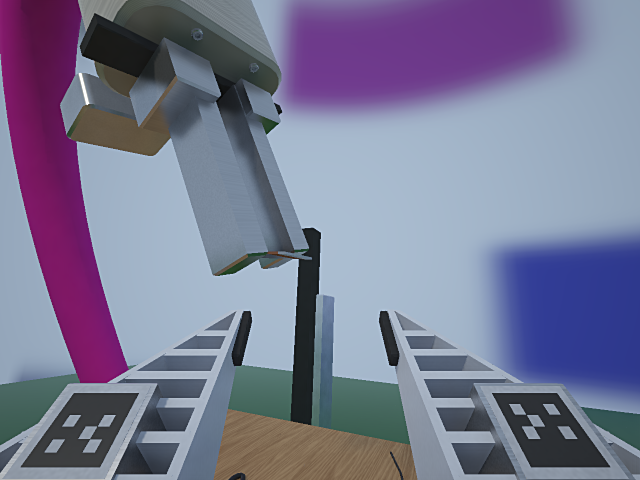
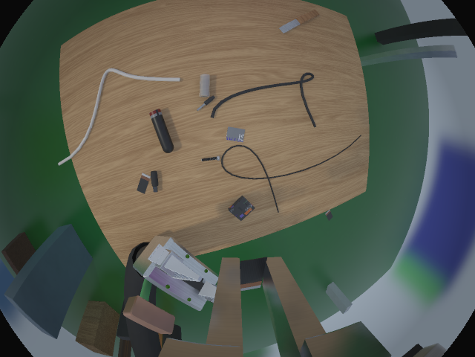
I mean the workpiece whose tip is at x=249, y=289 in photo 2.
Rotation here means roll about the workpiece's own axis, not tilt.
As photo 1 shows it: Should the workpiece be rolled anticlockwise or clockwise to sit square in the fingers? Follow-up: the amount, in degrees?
Anticlockwise, 11°

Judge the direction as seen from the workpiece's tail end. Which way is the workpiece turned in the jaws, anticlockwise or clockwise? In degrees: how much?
Anticlockwise, 11°

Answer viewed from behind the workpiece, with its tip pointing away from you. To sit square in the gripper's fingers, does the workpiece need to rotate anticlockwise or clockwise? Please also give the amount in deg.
Clockwise, 11°

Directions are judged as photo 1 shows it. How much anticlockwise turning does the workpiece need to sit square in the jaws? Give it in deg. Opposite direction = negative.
11
